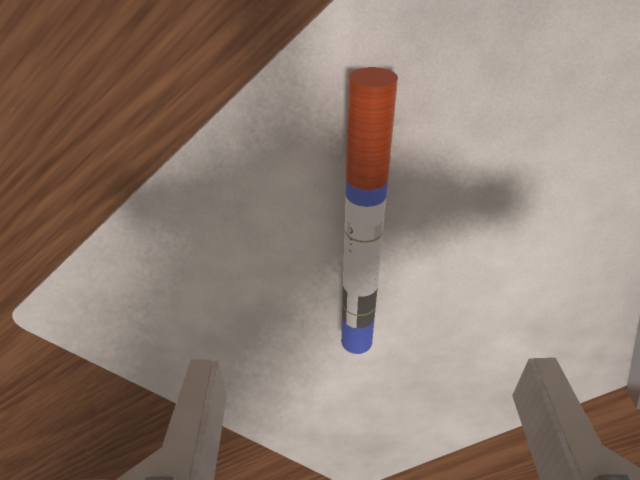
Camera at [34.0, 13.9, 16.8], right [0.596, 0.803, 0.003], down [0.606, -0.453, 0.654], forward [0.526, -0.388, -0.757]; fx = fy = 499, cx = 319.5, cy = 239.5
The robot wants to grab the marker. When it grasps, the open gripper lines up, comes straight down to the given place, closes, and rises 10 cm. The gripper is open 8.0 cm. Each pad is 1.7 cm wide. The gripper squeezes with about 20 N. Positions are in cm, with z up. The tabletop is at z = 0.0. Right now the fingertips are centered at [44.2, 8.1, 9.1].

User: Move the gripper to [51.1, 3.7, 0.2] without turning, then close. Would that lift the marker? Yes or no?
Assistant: Yes

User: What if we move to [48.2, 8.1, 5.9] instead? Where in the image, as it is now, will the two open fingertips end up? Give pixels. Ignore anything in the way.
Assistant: [312, 354] and [535, 352]

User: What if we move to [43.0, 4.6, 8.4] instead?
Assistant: [110, 380] and [381, 378]

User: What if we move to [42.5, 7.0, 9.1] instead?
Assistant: [147, 362] and [454, 361]

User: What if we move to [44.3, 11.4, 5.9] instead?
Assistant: [324, 248] and [597, 247]
